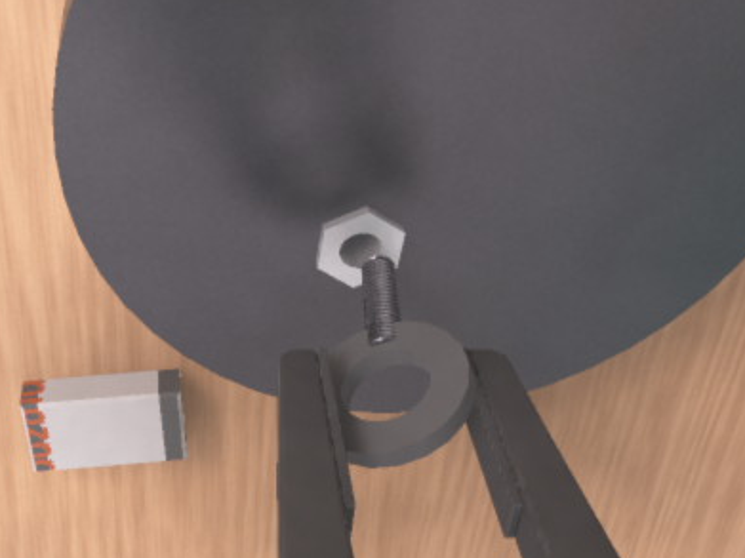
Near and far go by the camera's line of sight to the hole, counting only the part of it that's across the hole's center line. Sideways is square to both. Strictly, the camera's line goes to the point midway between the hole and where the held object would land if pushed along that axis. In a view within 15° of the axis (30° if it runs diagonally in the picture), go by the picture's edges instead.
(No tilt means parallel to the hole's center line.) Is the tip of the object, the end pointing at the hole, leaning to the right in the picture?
Yes

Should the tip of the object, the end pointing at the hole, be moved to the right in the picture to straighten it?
No

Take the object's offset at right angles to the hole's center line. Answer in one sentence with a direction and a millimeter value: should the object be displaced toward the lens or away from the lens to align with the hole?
It should be displaced 3.4 mm toward the lens.

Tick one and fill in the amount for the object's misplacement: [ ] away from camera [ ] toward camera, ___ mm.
Away from camera, 3.4 mm

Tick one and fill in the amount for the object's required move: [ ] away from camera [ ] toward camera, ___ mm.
Toward camera, 3.4 mm

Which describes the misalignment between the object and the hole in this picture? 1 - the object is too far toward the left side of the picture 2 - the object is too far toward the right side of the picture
2

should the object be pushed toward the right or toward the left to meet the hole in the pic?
toward the left

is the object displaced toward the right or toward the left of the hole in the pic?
toward the right
